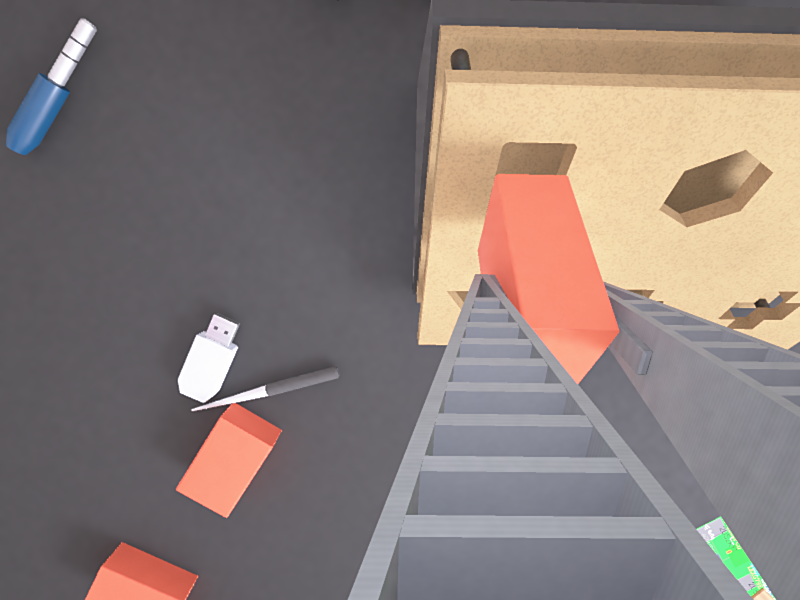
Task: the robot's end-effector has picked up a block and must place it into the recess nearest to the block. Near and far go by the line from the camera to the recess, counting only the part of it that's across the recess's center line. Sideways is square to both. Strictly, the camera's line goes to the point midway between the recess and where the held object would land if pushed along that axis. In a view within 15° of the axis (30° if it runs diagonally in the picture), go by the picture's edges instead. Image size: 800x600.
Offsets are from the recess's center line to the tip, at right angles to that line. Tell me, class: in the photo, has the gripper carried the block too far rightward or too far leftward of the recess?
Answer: It has carried it too far leftward.
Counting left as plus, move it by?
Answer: -3.7 mm
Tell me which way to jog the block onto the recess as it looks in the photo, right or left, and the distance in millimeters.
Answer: Right, 3.7 millimeters
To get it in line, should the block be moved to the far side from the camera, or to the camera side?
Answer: To the far side from the camera, 1.9 mm.
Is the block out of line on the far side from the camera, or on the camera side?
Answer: On the camera side, 1.9 mm.
